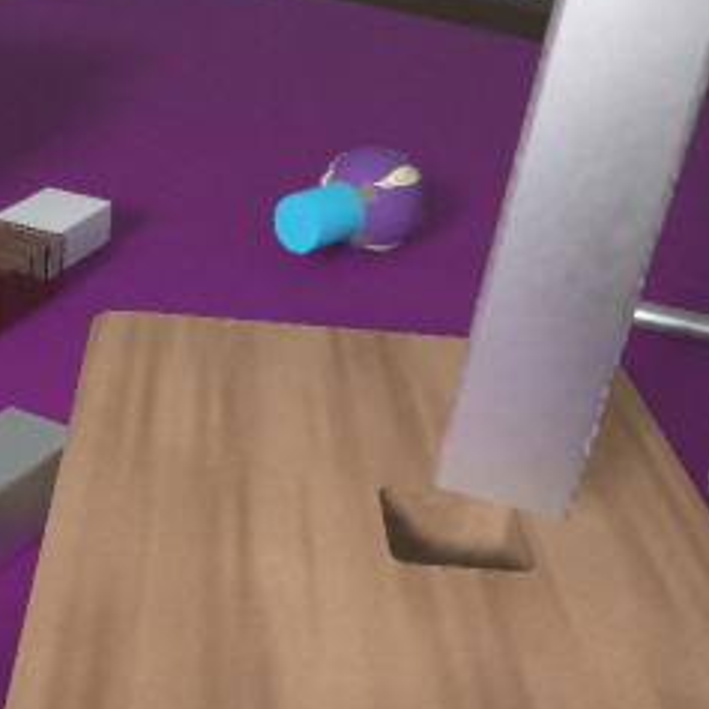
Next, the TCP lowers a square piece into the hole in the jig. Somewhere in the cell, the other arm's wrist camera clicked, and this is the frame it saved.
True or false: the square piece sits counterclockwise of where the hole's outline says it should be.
False.
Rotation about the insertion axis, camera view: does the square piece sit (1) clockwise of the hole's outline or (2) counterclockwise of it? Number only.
1
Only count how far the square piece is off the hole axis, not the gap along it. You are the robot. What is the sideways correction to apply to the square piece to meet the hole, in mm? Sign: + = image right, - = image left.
-4.4 mm
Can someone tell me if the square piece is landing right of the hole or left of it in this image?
It's landing right of it.
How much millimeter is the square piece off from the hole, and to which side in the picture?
4.4 mm to the right
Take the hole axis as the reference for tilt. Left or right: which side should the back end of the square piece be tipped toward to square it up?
Left
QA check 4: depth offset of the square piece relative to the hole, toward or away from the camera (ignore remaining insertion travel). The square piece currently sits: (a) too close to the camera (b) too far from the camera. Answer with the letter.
a
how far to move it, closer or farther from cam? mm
farther, 4.2 mm
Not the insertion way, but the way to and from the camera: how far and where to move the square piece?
4.2 mm farther from the camera
